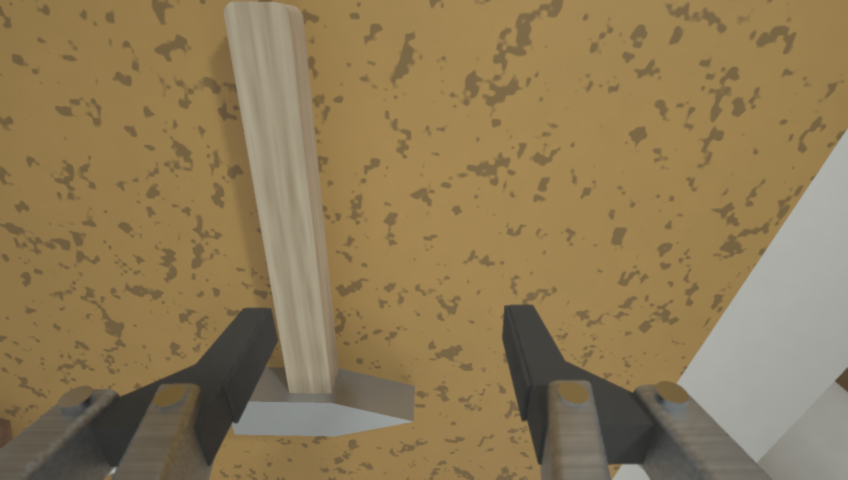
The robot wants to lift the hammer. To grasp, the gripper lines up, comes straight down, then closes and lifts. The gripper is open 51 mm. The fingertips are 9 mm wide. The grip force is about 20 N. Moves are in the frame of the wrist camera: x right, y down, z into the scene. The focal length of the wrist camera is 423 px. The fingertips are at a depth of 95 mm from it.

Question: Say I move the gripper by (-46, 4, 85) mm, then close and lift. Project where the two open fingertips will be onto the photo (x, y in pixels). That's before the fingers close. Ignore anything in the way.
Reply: (237, 294) and (357, 293)

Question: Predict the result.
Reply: It's held firmly, and lifts cleanly.

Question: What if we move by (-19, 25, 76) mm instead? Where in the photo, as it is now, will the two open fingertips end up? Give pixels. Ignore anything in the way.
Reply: (295, 348) and (421, 346)

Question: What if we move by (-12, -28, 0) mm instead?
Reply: (221, 200) and (448, 196)

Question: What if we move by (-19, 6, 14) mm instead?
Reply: (219, 337) and (416, 335)
